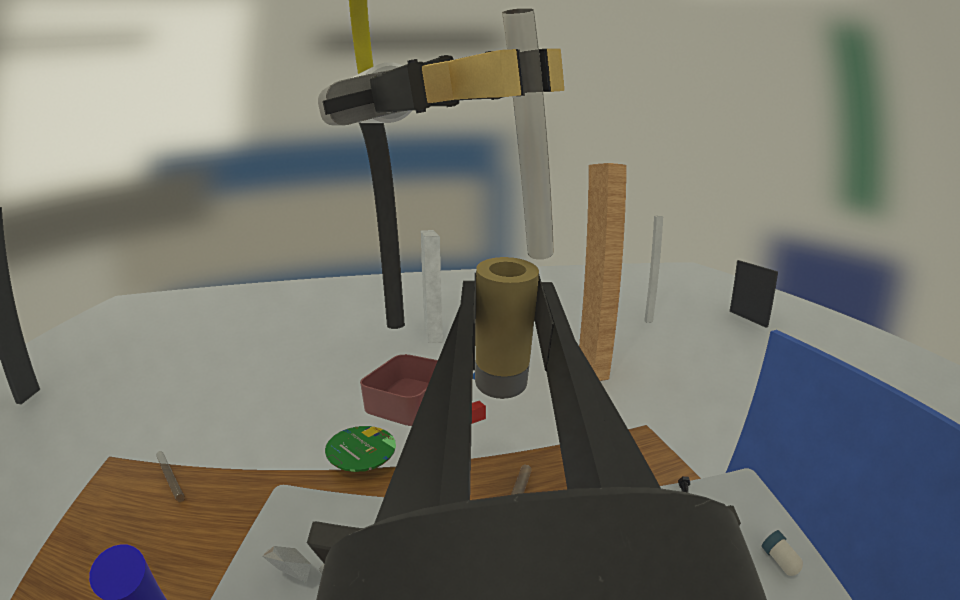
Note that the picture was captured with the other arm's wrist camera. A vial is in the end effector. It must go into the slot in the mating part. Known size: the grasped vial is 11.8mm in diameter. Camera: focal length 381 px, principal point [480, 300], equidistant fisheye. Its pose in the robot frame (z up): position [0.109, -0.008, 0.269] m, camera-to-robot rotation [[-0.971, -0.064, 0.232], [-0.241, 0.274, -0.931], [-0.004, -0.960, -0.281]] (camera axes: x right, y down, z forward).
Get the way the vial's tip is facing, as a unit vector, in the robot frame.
[-0.05, -0.31, -0.95]
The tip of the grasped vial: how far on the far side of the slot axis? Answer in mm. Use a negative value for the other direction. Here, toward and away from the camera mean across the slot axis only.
12
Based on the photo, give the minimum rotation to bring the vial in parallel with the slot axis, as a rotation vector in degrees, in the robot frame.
[6, -7, 2]
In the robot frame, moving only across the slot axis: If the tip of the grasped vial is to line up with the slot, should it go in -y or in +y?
+y
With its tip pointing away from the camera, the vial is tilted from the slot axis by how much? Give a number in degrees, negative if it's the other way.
6
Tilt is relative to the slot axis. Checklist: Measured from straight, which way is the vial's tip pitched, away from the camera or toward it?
The tip is pitched 6° away from the camera.
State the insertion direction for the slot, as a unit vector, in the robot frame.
[0.07, -0.20, -0.98]
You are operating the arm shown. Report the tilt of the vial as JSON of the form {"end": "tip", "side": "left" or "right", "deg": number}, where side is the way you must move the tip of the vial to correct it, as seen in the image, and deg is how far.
{"end": "tip", "side": "left", "deg": 7}
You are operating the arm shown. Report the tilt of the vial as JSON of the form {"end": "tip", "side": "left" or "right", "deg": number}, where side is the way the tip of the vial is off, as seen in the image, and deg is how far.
{"end": "tip", "side": "right", "deg": 7}
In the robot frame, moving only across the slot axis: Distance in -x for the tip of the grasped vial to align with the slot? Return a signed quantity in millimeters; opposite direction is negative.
-12
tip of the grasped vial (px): [540, 253]
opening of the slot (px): [507, 268]
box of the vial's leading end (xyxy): [528, 248, 552, 259]
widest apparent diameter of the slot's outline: 37 px
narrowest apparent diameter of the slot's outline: 15 px
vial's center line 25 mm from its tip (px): [537, 200]
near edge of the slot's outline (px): [506, 276]
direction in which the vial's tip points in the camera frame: [0.13, 0.83, 0.54]
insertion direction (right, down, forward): [-0.02, 0.88, 0.48]
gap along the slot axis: 3 mm
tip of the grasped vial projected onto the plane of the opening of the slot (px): [540, 260]
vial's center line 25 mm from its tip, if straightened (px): [545, 198]
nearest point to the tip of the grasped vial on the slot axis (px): [508, 262]
